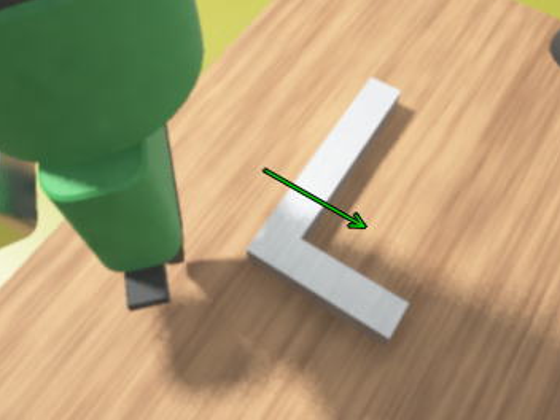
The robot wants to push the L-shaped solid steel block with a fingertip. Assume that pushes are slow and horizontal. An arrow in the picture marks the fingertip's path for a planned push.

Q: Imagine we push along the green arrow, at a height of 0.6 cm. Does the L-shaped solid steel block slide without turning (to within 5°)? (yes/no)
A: yes
